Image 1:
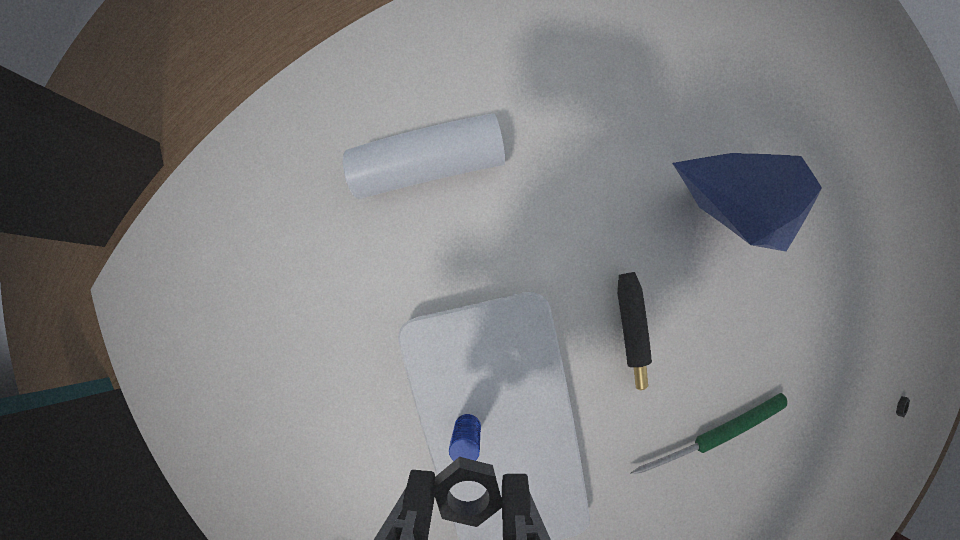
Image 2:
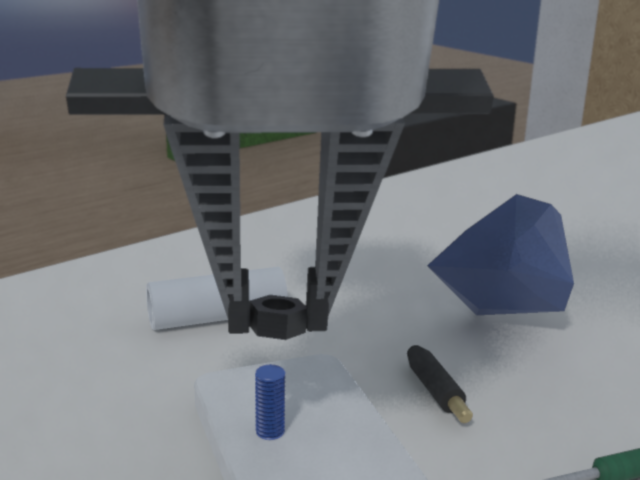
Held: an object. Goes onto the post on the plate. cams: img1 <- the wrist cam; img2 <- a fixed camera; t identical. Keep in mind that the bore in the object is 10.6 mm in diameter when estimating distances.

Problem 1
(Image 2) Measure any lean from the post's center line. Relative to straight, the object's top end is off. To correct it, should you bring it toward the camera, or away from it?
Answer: toward
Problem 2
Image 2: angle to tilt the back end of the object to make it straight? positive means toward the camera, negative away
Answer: +7.2°
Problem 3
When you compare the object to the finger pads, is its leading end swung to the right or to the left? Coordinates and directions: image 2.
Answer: Left
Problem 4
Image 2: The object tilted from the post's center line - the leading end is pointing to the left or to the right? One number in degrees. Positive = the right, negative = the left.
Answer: -3.4
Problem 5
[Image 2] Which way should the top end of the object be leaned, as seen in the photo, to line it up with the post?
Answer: Left
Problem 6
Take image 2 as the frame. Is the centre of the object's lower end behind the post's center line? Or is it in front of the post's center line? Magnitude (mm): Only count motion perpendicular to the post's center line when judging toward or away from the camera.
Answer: In front, 2 mm
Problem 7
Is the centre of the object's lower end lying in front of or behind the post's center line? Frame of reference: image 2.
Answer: In front
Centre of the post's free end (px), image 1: [463, 452]
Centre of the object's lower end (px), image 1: [467, 485]
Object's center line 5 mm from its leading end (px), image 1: [468, 492]
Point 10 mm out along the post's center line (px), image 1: [461, 467]
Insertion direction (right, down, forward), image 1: [0.02, 0.05, 1.00]
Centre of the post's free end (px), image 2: [270, 371]
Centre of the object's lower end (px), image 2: [276, 329]
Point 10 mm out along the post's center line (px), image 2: [270, 344]
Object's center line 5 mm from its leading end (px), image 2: [277, 314]
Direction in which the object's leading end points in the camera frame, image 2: [-0.07, 0.96, 0.26]
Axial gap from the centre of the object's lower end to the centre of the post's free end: 16 mm
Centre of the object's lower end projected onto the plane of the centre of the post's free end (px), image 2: [276, 374]
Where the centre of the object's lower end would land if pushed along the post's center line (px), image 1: [470, 458]
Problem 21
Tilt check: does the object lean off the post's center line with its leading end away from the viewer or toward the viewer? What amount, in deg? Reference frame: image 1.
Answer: Away, 7.3°
